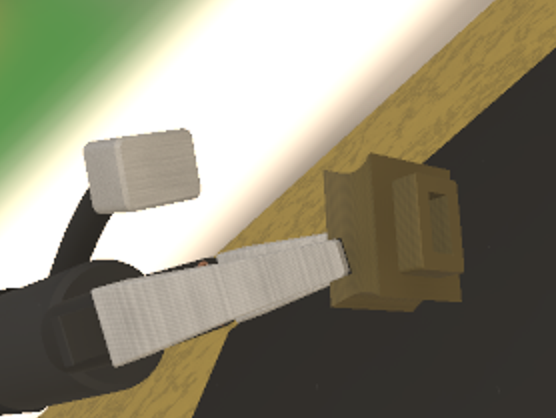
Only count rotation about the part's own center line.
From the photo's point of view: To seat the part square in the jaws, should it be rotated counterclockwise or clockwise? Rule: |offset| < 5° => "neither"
counterclockwise
